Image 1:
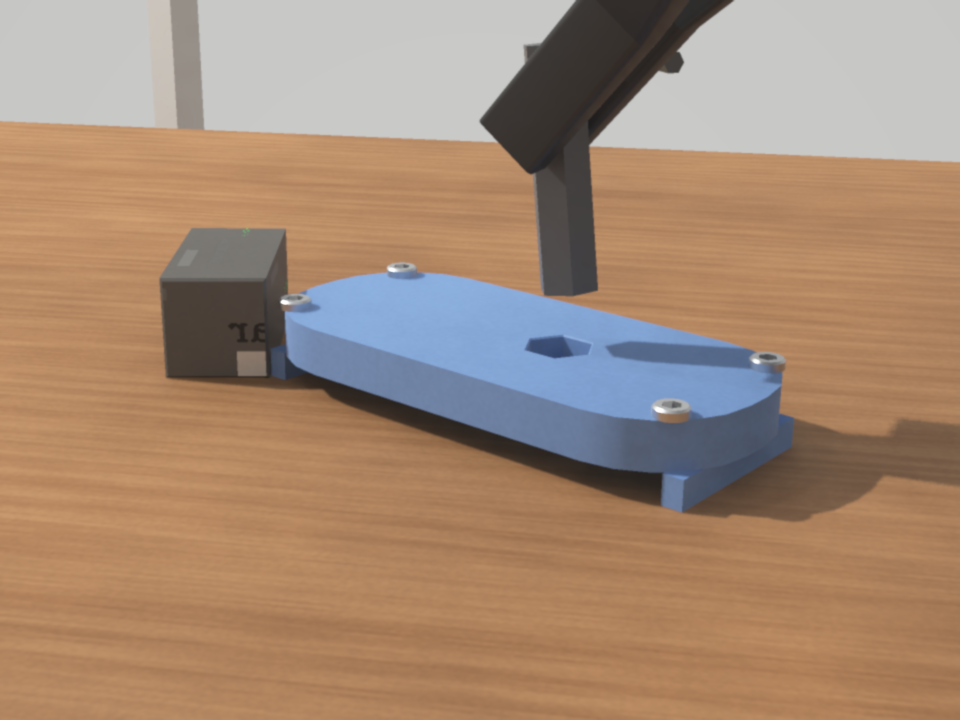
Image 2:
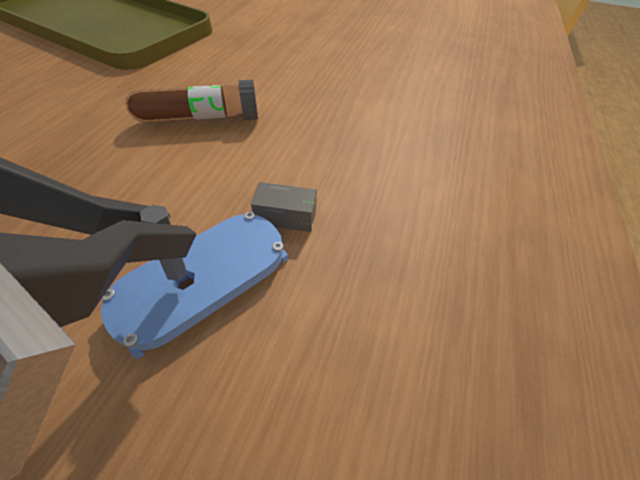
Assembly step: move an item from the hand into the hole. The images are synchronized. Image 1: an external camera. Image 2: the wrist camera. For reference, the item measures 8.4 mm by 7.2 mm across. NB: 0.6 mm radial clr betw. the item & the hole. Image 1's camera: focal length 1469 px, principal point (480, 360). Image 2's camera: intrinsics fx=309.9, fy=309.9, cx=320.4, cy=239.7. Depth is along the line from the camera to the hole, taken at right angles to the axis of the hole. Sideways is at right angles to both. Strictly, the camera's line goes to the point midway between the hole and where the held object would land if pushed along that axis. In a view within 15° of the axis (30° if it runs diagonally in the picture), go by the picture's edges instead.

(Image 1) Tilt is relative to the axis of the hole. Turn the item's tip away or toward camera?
away
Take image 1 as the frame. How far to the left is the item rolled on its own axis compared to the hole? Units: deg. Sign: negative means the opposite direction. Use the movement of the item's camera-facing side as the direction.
-14
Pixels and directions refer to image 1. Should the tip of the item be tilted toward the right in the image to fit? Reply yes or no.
no
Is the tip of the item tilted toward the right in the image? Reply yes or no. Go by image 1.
yes
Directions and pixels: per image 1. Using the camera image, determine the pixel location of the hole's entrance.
(559, 346)
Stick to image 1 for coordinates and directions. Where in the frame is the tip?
(569, 289)
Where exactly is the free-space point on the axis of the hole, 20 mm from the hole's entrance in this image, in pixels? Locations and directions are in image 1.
(563, 202)
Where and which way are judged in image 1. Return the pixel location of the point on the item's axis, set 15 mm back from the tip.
(561, 179)
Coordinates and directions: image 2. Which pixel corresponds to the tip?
(176, 272)
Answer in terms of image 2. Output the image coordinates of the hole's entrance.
(183, 279)
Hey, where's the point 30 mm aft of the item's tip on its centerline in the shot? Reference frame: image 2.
(156, 219)
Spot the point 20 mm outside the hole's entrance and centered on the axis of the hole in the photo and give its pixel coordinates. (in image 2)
(165, 252)
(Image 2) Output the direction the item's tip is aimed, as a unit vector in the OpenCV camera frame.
[-0.13, 0.64, 0.76]
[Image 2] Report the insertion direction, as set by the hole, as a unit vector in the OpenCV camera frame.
[-0.04, 0.59, 0.81]
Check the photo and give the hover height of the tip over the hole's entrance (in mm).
8 mm
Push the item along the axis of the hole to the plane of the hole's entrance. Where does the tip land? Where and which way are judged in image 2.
(183, 282)
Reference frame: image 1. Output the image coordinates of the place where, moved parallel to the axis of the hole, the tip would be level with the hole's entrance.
(567, 345)
